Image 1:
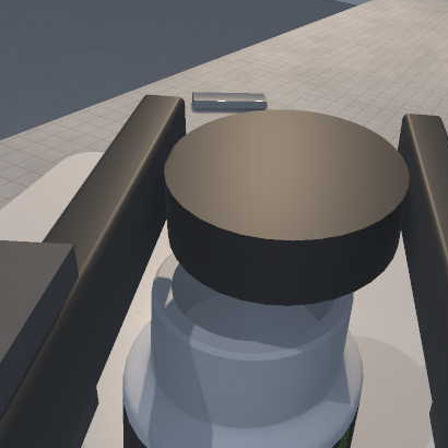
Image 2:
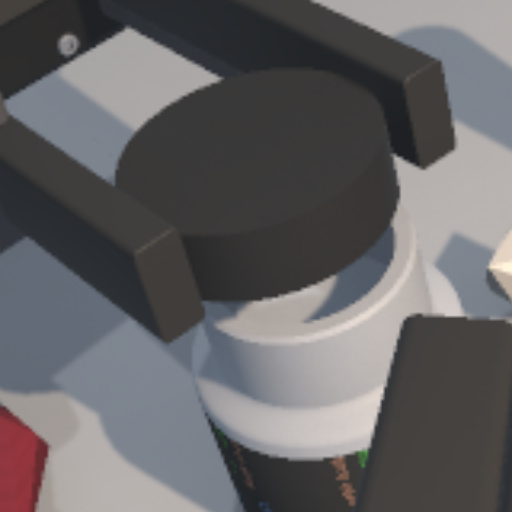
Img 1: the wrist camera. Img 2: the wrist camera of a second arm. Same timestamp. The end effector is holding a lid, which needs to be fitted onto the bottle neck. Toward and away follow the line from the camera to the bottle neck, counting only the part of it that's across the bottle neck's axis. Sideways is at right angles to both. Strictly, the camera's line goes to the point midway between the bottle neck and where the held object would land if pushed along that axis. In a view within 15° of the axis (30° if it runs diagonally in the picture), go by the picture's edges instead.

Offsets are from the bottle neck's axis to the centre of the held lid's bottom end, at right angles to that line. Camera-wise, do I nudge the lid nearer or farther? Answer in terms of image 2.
farther
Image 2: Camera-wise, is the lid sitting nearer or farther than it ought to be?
nearer
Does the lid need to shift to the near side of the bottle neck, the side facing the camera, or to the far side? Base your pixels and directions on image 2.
far
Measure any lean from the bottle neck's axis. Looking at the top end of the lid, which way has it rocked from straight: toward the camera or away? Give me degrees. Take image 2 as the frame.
Away from the camera, 5°
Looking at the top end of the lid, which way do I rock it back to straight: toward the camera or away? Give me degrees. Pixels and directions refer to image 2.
Toward the camera, 5°
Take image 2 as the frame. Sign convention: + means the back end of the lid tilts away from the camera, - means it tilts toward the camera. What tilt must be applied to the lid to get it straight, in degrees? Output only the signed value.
-5
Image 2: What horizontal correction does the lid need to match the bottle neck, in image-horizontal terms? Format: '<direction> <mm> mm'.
right 3.9 mm
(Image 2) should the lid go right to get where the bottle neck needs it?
yes
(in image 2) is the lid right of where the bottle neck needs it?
no
